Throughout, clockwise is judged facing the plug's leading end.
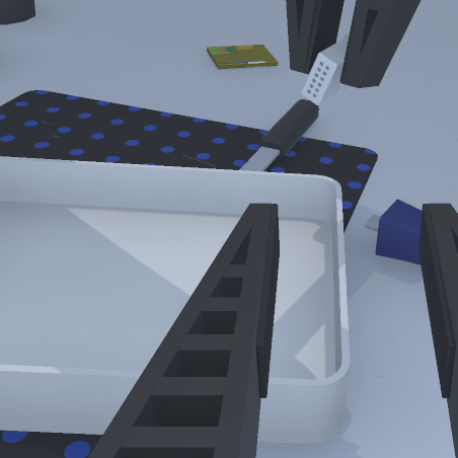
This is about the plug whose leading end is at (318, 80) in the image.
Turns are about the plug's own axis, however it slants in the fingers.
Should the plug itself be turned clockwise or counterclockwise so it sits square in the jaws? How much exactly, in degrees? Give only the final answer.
counterclockwise, 22 deg
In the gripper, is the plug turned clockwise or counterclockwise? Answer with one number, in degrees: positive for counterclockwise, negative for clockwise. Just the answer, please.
-22
